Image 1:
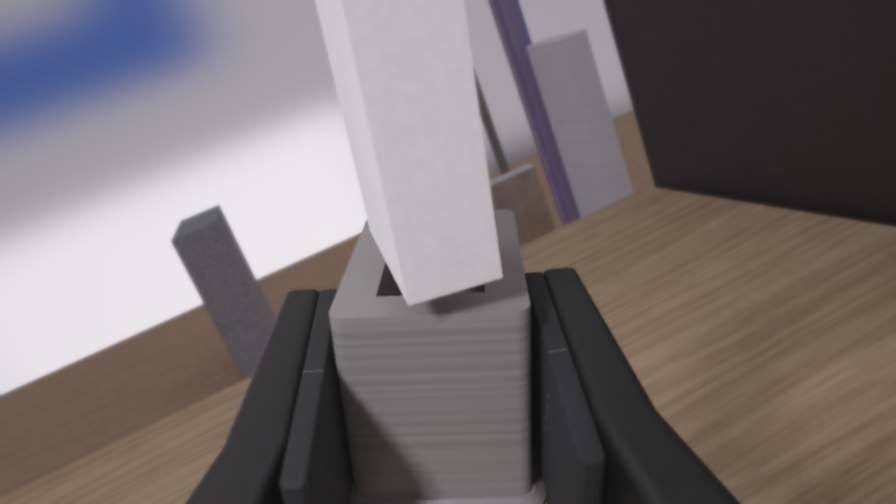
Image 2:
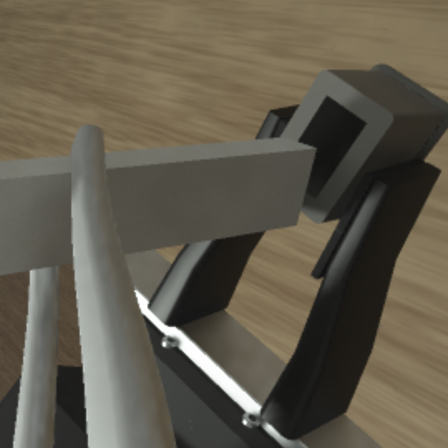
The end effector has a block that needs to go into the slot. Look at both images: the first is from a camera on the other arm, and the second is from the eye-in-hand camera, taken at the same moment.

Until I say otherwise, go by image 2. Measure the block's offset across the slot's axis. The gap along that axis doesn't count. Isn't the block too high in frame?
No
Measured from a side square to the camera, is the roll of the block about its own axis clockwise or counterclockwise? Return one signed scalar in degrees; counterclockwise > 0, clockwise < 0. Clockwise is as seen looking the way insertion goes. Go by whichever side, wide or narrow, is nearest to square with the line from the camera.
-23.8
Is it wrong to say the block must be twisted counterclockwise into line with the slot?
Yes
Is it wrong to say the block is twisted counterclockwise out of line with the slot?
No
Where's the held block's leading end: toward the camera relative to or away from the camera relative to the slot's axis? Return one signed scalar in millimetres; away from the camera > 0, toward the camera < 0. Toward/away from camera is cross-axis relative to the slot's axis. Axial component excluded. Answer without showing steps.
+6
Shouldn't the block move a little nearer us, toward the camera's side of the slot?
Yes
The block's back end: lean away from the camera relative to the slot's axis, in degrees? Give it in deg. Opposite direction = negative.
+7.0
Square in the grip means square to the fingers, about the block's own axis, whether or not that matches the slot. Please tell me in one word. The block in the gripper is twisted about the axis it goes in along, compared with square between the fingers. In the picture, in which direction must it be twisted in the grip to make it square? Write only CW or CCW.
CW
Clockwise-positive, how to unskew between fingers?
+18.5°
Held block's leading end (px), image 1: x=429, y=254
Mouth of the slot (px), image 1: x=434, y=254
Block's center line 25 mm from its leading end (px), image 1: x=382, y=10
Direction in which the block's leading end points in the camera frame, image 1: [0.16, 0.87, 0.46]
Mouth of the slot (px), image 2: x=320, y=148
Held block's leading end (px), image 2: x=291, y=181
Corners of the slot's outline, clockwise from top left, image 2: x=326, y=94, x=367, y=123, x=315, y=199, x=279, y=170
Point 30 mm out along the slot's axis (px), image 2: x=242, y=155
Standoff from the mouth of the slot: 4 mm
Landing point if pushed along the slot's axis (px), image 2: x=300, y=180
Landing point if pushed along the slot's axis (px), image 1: x=432, y=287
